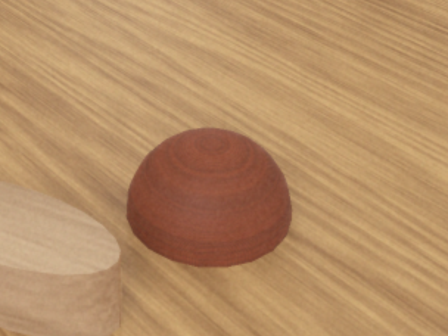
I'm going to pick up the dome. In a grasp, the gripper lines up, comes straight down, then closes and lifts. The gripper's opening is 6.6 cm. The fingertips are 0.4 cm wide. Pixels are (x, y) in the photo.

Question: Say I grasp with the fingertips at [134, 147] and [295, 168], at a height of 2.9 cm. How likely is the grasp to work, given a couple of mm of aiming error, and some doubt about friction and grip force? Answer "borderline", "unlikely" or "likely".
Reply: unlikely
